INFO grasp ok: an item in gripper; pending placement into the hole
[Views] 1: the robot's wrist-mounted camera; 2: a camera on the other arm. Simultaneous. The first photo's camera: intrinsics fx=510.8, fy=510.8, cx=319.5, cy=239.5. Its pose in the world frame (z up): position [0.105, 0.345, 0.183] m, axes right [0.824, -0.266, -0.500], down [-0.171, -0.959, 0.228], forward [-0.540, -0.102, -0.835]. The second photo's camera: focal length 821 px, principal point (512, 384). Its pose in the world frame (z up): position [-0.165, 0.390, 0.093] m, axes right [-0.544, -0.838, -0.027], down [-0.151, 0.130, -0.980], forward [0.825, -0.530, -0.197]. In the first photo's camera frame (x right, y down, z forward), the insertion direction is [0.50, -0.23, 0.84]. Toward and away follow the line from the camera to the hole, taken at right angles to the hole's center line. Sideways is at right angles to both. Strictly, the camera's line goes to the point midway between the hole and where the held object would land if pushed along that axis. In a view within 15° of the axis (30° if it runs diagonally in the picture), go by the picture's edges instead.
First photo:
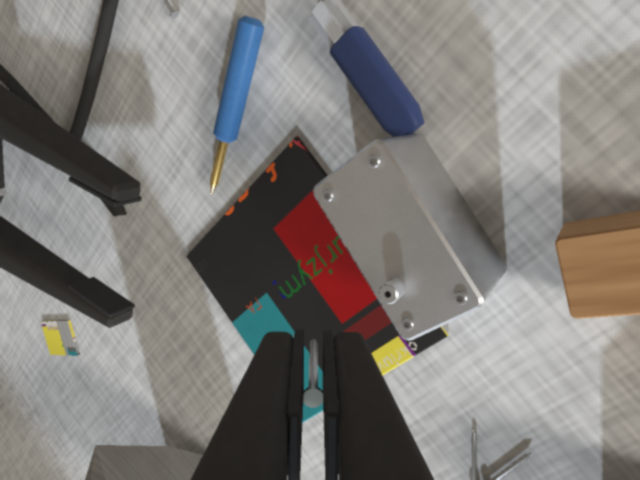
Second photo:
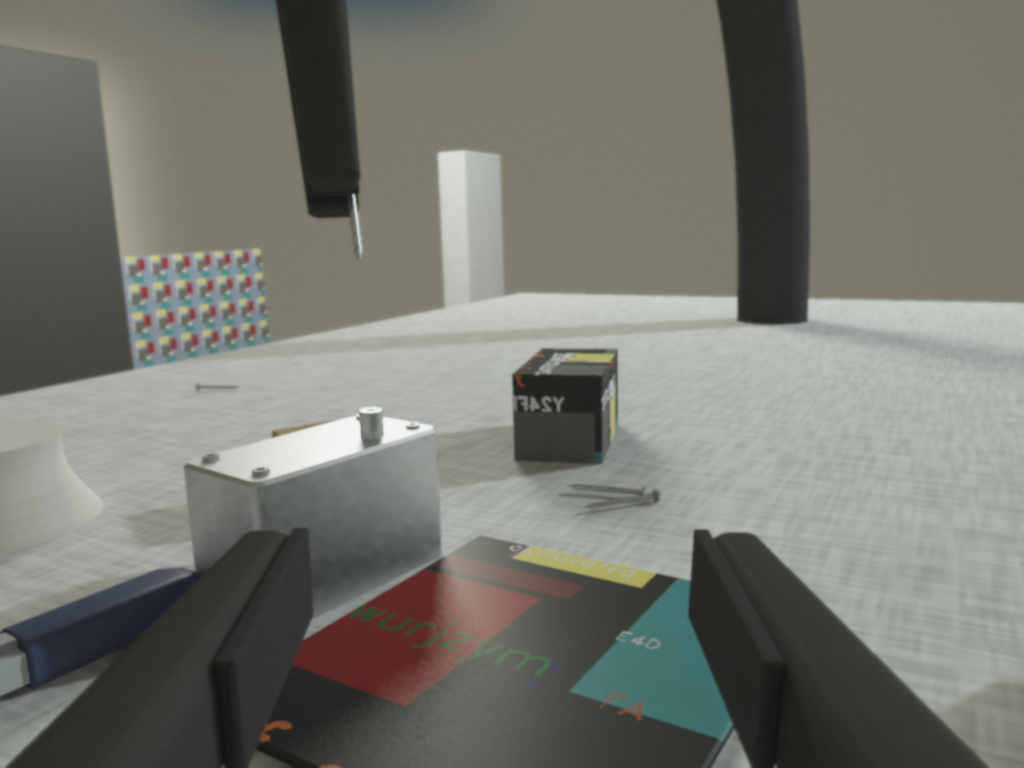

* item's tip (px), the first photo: (313, 338)
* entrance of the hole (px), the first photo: (387, 294)
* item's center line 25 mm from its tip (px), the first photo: (313, 393)
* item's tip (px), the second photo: (359, 262)
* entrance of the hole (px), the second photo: (370, 410)
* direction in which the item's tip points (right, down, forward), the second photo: [0.17, 0.94, -0.31]
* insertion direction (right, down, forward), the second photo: [0.03, 0.98, 0.20]
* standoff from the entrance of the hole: 39.0 mm
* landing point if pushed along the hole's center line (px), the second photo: (368, 413)
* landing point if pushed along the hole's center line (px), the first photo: (377, 290)
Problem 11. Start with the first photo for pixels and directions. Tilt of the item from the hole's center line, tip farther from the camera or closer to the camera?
farther
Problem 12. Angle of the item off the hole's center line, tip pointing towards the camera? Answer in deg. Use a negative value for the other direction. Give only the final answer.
-23
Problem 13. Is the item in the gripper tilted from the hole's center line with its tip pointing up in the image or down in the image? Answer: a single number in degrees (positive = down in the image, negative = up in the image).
-20
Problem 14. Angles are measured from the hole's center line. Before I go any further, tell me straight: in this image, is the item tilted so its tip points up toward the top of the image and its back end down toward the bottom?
Yes
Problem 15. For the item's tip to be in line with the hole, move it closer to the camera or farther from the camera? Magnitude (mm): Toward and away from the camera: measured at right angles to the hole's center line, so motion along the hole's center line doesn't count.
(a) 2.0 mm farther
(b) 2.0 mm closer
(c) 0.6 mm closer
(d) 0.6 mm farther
b
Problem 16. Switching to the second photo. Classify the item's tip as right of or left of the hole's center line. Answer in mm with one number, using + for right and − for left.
-0.5
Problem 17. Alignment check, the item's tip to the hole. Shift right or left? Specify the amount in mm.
right, 0.5 mm
